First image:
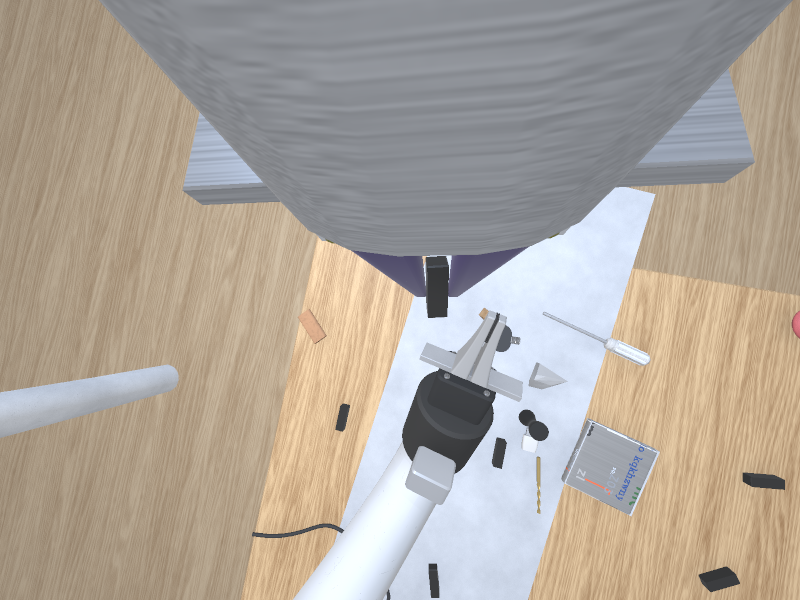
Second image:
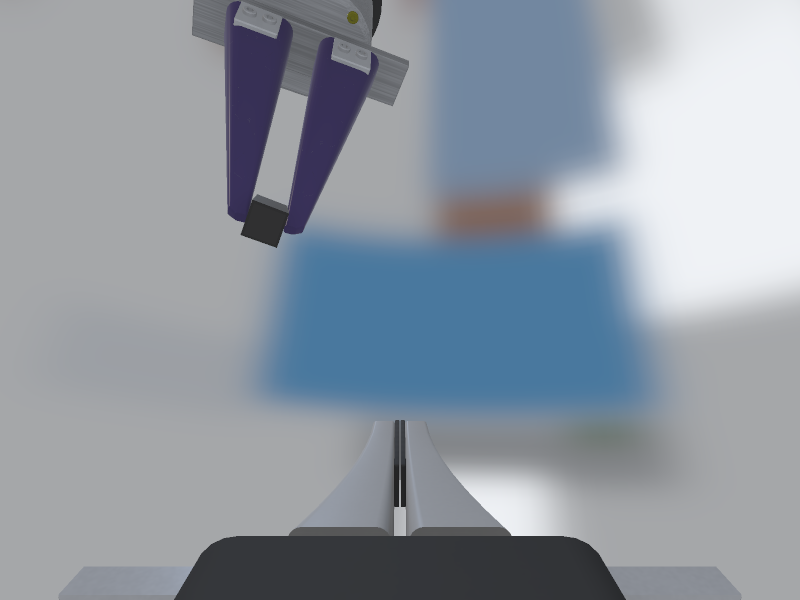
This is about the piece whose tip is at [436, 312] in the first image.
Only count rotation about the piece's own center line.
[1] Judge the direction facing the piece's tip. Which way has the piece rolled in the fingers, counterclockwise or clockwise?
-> Clockwise
